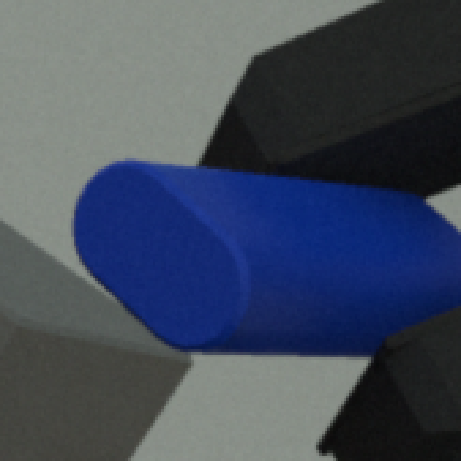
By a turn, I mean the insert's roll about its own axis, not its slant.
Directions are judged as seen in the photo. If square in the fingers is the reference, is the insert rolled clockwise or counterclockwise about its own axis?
counterclockwise
